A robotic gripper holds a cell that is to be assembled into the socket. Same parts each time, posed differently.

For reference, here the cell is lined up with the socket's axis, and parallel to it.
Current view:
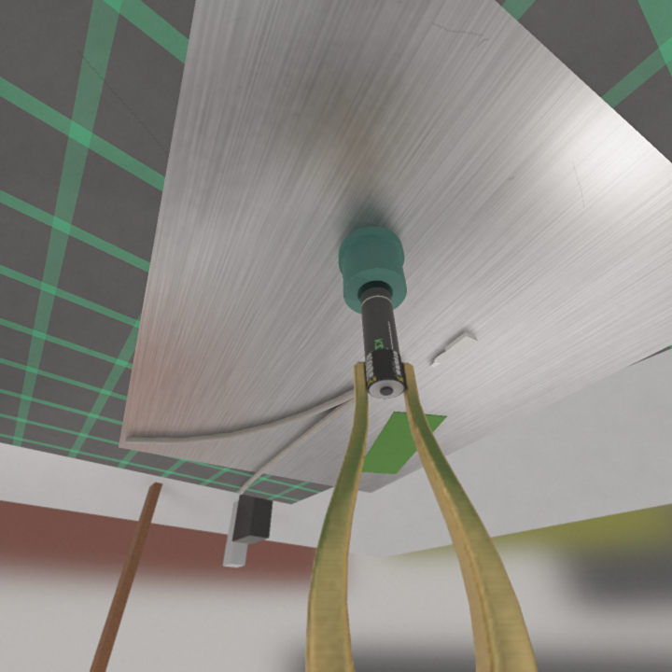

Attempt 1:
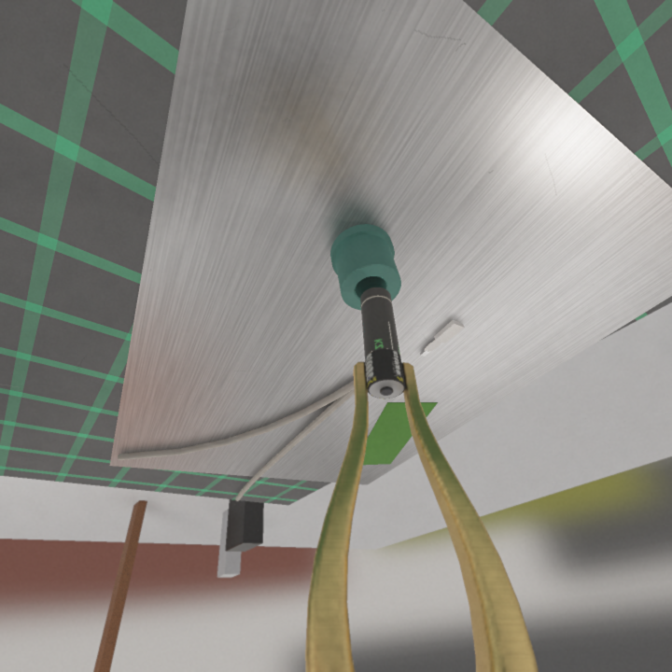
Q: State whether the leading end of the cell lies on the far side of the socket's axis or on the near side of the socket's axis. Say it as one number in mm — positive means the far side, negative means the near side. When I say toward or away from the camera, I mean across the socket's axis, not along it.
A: -2.7
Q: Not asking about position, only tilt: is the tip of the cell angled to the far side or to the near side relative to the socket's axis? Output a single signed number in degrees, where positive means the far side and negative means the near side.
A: 2
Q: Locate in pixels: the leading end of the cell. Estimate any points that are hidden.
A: [375, 298]
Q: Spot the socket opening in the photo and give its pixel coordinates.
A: [371, 289]

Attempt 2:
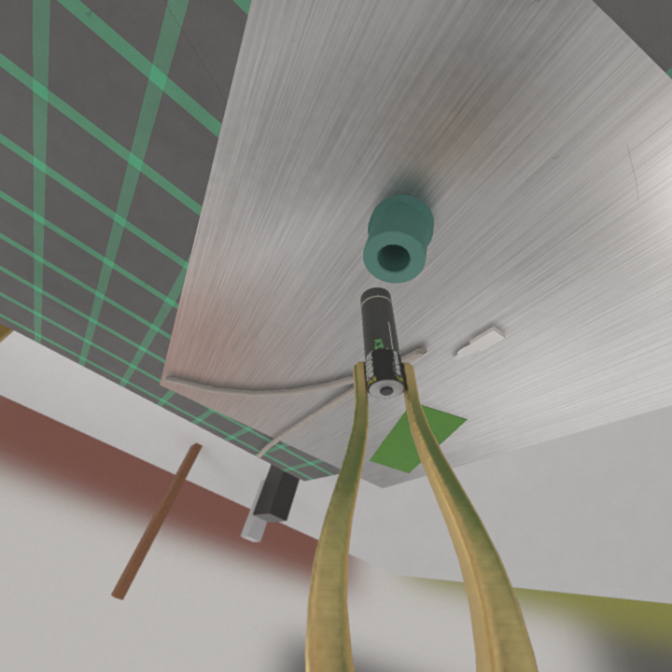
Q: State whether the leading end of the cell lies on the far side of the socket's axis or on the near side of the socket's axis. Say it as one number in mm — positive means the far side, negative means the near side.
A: 9.3
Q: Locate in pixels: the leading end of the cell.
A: [375, 298]
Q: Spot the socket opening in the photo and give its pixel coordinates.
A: [393, 259]

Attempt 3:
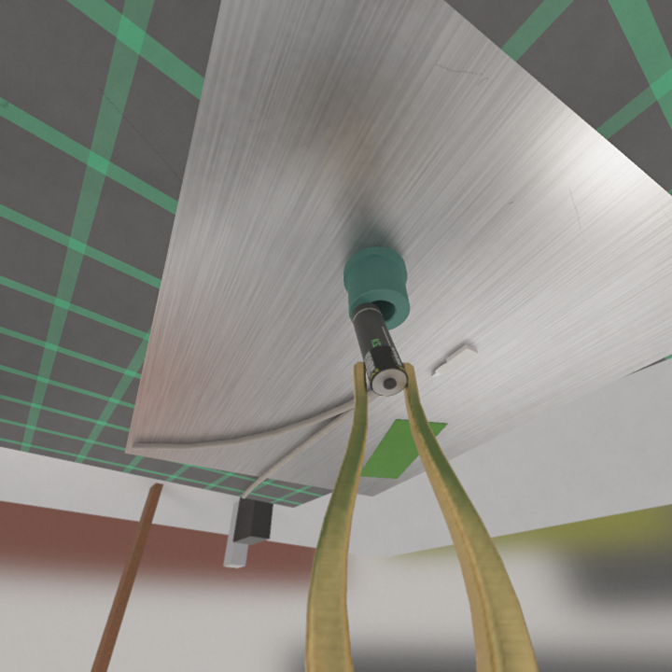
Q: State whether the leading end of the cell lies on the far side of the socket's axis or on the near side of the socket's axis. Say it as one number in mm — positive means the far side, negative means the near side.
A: -1.3
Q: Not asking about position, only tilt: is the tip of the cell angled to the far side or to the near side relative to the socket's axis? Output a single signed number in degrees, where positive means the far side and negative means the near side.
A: 15
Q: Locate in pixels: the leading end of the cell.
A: [365, 315]
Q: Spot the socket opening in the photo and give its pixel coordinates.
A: [379, 312]

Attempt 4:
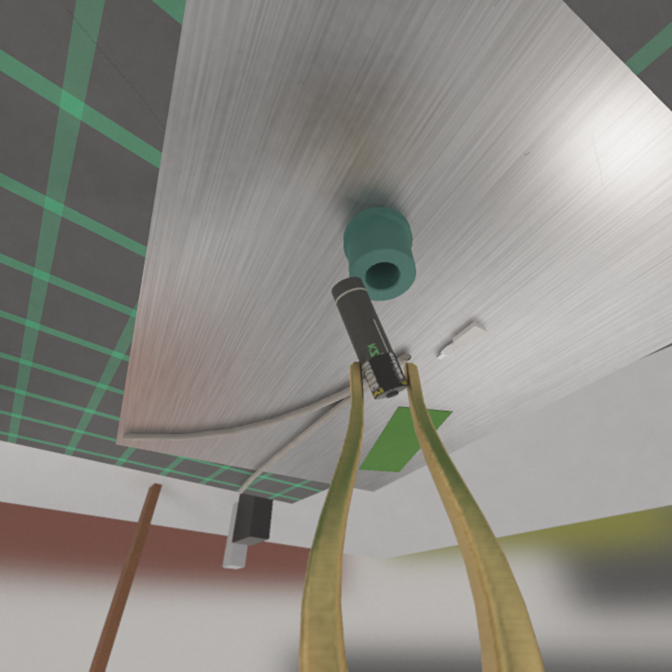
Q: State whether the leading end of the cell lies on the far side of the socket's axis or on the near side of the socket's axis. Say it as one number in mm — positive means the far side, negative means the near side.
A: -3.4
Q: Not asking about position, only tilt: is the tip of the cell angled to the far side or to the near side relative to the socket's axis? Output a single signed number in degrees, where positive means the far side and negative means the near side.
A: -22
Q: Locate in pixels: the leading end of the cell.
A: [346, 286]
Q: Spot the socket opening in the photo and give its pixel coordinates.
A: [382, 277]

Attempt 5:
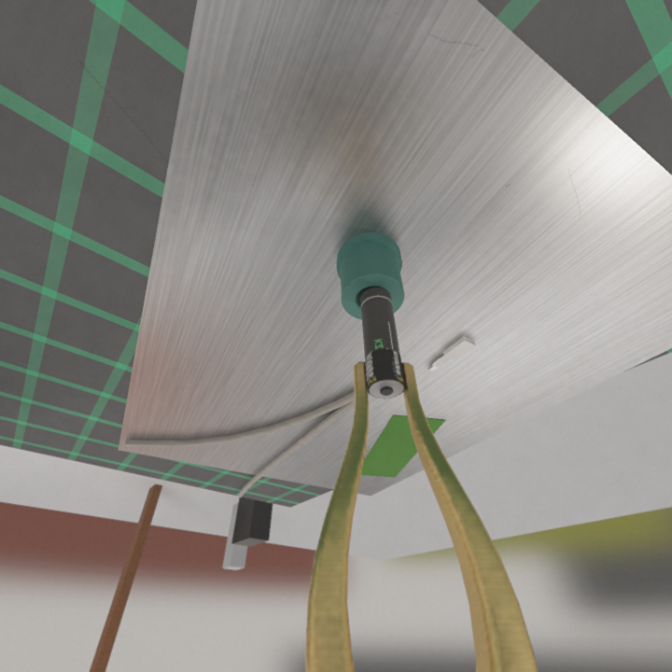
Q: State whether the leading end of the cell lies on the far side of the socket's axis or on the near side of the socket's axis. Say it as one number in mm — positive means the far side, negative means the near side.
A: -2.2
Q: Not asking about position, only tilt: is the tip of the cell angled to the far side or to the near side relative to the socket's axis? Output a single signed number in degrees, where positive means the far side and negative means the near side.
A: 0
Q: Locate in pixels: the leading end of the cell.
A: [375, 298]
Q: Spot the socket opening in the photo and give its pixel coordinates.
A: [372, 299]

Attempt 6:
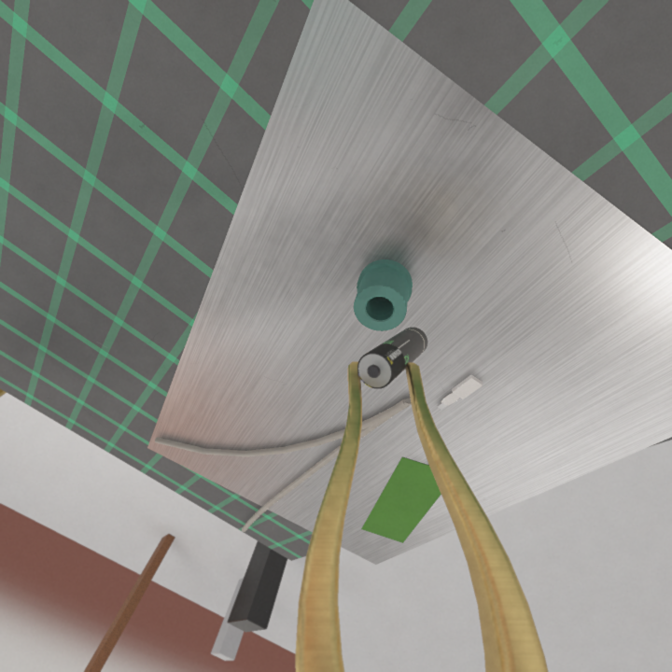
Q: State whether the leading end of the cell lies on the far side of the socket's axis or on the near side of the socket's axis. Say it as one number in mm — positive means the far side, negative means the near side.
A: -0.8
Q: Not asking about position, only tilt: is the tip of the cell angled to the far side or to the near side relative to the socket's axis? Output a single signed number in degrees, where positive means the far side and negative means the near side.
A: 20
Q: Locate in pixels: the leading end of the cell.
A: [413, 341]
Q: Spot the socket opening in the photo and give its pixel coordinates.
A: [379, 309]

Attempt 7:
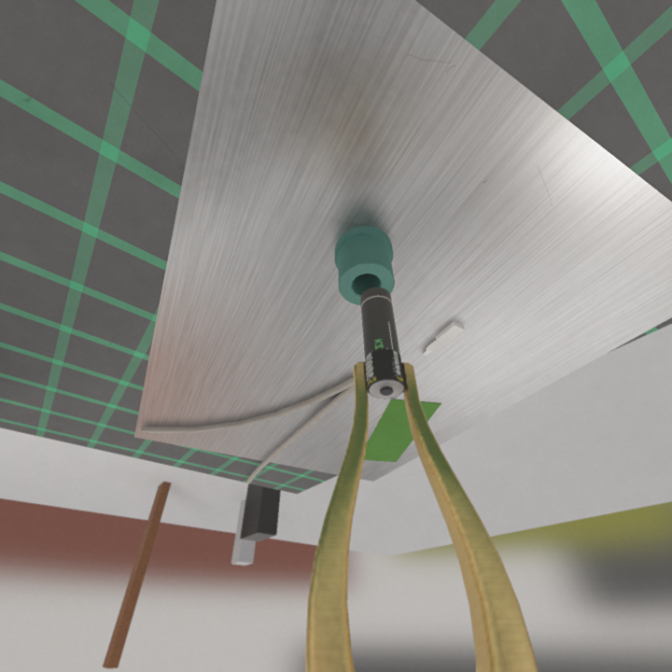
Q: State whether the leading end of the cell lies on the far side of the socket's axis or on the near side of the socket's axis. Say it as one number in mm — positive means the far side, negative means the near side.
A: -11.2
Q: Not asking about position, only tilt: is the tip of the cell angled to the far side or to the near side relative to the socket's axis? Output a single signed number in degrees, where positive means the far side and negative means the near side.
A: 0
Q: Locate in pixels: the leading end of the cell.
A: [375, 298]
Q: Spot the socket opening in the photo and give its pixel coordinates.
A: [366, 285]
